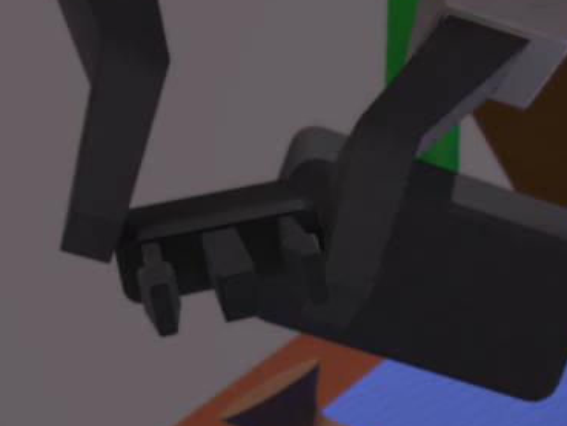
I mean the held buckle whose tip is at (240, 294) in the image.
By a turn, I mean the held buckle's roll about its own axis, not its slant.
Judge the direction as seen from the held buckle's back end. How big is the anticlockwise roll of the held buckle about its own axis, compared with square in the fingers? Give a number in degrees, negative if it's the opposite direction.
-27
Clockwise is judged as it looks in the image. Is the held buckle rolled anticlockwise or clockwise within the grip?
anticlockwise
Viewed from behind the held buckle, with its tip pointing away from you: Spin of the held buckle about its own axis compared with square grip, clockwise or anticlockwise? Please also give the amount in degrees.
clockwise, 27°
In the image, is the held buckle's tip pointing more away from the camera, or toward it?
toward
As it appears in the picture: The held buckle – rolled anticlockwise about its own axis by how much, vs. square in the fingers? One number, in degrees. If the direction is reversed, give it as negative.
27
